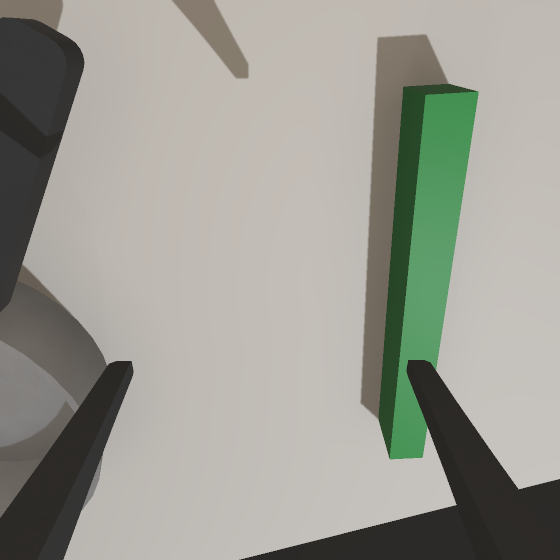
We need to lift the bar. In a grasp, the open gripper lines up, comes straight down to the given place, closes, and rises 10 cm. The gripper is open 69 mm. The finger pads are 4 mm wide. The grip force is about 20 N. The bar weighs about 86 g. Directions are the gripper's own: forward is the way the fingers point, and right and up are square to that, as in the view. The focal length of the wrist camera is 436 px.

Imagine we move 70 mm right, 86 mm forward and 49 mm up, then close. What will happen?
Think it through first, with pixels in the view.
Open fingertips: [367, 111] and [551, 112]
Their height above the table: 17 mm
Way in: clear.
The fingers overlap it by 12 mm from their tips.
Width at the pads: 17 mm
Once gripped, the pads press on it head-on.
Weight: about 86 g
Center of mass: [414, 301], 84 mm horizontally from the middle of where it's gripped
The pads can hold that.
Answer: It's held firmly, and lifts cleanly.

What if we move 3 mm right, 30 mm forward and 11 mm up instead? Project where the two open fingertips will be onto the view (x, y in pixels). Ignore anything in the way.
[166, 270] and [396, 270]

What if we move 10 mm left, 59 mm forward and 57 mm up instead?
[124, 91] and [351, 93]
